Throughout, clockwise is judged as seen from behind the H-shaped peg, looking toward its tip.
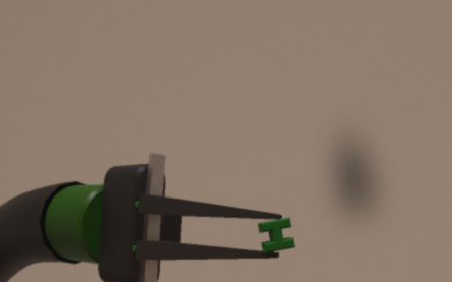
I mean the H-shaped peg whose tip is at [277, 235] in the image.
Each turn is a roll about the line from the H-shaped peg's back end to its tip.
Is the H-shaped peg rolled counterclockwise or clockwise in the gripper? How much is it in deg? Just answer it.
14.6° clockwise
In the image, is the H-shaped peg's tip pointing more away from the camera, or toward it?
Toward
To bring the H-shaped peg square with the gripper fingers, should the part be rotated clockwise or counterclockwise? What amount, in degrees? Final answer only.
14.6° counterclockwise
